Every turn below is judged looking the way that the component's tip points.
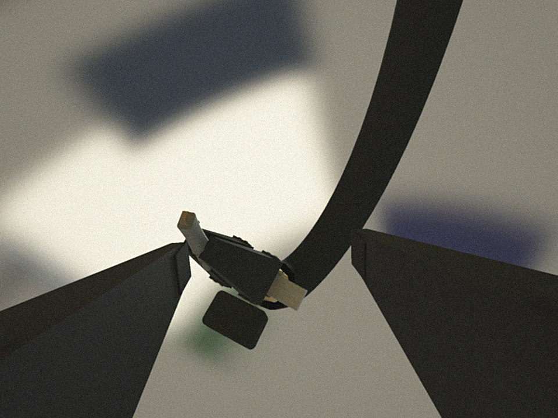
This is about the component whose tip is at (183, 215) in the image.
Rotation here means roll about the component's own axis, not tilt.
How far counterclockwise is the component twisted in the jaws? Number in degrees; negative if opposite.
-22
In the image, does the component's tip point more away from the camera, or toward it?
Toward
